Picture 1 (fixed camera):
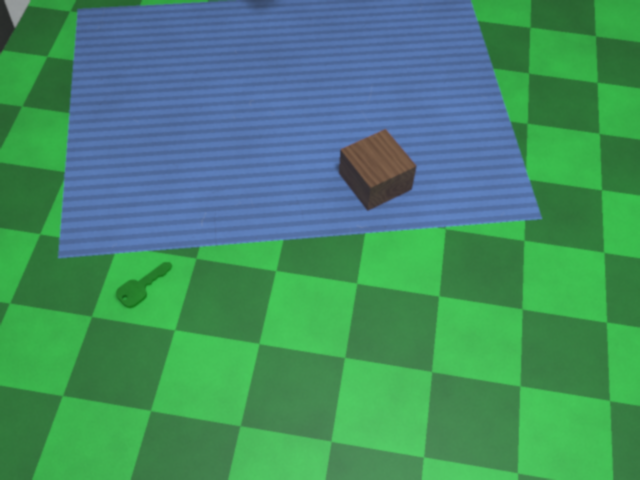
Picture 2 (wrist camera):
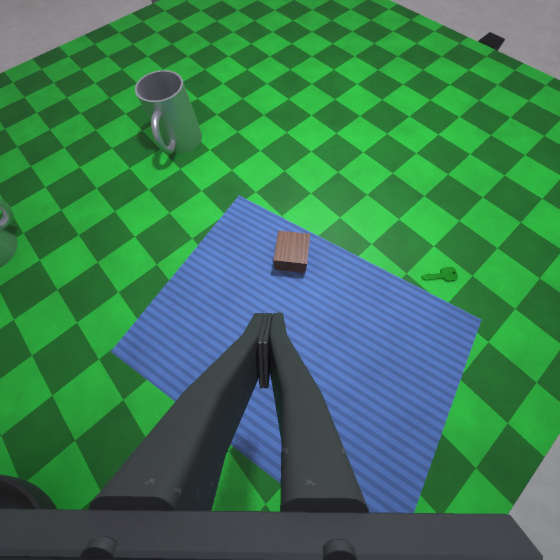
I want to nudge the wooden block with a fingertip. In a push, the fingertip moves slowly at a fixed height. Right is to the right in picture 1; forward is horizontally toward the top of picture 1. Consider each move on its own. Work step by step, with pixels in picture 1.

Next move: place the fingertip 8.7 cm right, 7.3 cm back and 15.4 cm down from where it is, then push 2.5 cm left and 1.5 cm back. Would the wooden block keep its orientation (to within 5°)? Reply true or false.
Center of mass: (376, 169)
Path: (404, 142) to (374, 156)
Looking along the push, its line passes 1.8 cm right of the center of mass.
Pushing on the right turns it counterclockwise.
Answer: false

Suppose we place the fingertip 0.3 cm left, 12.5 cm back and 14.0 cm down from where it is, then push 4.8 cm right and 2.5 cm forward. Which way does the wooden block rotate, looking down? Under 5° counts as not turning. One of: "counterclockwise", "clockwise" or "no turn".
Center of mass: (376, 169)
Path: (290, 181) to (354, 156)
Looking along the push, its line passes 1.6 cm left of the center of mass.
Pushing on the left turns it clockwise.
Answer: clockwise
